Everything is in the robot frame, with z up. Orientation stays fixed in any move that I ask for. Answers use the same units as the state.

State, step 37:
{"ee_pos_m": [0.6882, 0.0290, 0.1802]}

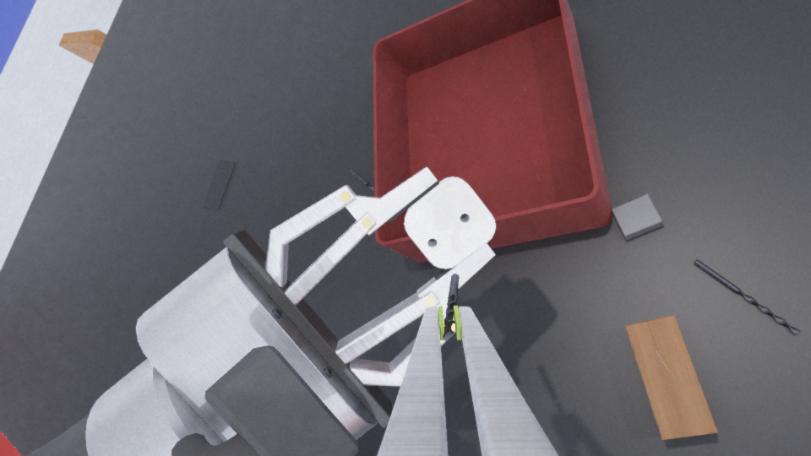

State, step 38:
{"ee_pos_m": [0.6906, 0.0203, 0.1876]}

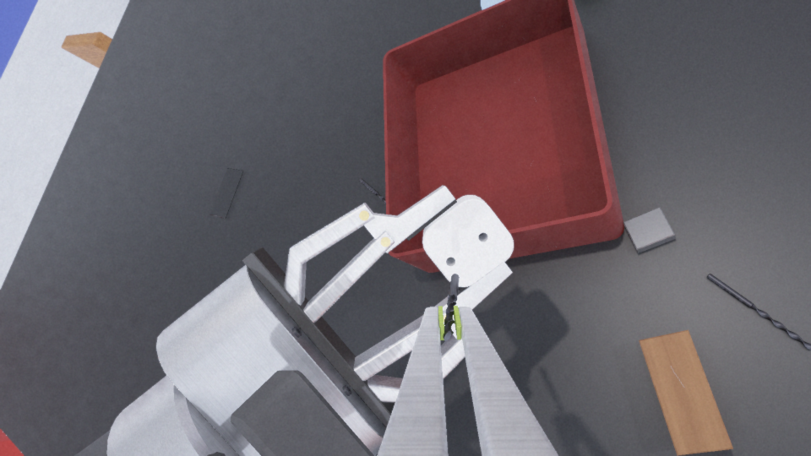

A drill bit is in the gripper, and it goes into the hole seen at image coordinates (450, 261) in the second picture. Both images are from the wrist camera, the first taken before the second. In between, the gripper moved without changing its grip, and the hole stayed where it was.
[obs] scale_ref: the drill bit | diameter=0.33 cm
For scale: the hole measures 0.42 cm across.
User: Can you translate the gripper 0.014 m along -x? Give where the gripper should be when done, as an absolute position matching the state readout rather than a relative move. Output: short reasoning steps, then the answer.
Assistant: Now at [0.6906, 0.0203, 0.1876]
Move by [-0.0140, 0.0000, 0.0000]
x: 0.6906 - 0.0140 = 0.6766
y: 0.0203 + 0.0000 = 0.0203
z: 0.1876 + 0.0000 = 0.1876
So: [0.6766, 0.0203, 0.1876]

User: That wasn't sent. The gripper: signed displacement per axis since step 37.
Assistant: [0.0024, -0.0087, 0.0074]
